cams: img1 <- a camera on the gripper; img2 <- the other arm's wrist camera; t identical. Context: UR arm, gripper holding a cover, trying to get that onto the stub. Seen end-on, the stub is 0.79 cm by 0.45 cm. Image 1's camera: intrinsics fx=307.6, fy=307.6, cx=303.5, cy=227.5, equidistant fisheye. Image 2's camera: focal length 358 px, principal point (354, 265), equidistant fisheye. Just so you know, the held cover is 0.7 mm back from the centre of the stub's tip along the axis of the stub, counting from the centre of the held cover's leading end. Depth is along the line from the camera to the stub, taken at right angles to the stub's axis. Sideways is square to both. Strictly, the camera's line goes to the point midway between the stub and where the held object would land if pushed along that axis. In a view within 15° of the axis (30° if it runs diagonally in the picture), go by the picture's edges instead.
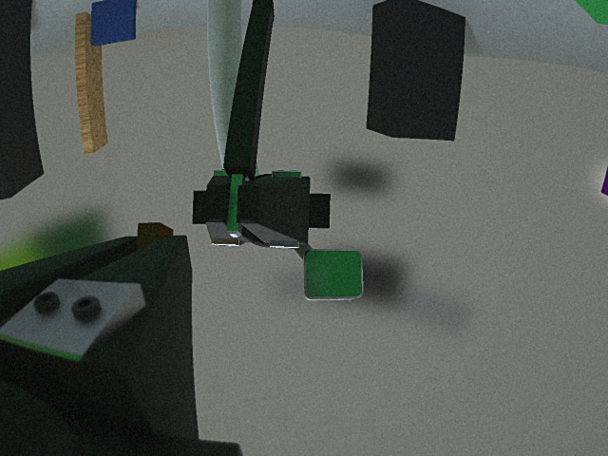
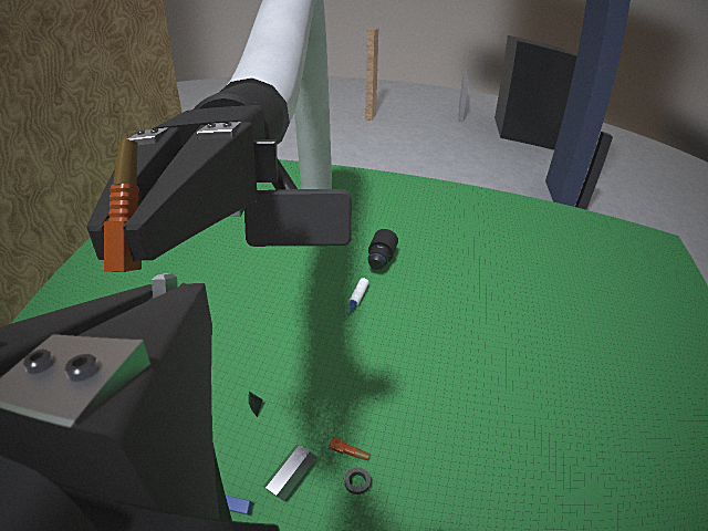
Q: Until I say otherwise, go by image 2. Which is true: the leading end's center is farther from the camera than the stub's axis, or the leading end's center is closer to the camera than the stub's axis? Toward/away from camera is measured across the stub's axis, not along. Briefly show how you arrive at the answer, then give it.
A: Image 2: leading end at (123, 270), stub at (164, 274)
Image 1: leading end at (156, 226), stub at (234, 235)
Let g be the gap along the axis, d the offset away from image 2's camera, and s the offset to the right in image 2
s ≈ -13.6 mm
In image 2 it looks 2.3 mm out along the axis: 1.0 g + 0.06 d = 2.3
In image 1 it looks -29.0 mm across the axis (right is positive): -0.7 d + 0.72 s = -29.0
Solving: g = 0.7 mm, d = 27.4 mm
So: Farther

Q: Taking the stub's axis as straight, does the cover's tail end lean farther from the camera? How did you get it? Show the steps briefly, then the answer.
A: Leading end at (123, 270)
30 mm back along its center line: (125, 185)
If it were straight, that would be at (121, 185)
The difference has a component of 0.5 px closer to the camera
At about 0.5 px/mm, that's 0.5 / 0.5 = 1.0 mm
Its tail end leans asin(1.0 / 30) = 2° that way, so its leading end points farther from the camera
So: No

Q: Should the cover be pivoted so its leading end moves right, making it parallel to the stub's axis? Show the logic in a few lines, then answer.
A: Leading end at (123, 270)
30 mm back along its center line: (125, 185)
If it were straight, that would be at (121, 185)
The difference has a component of 3.5 px right
At about 2.64 px/mm, that's 3.5 / 2.64 = 1.3 mm
Its tail end leans asin(1.3 / 30) = 2° that way, so its leading end points left
So: Yes

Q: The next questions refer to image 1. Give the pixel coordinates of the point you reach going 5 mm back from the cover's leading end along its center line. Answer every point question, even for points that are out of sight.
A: (155, 239)

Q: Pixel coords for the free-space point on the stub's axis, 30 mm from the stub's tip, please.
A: (229, 312)

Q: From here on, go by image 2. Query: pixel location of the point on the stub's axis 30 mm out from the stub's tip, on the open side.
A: (162, 170)

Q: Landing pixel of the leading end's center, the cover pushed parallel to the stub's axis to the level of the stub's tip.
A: (123, 272)

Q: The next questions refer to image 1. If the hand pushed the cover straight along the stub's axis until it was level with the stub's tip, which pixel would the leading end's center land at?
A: (156, 224)
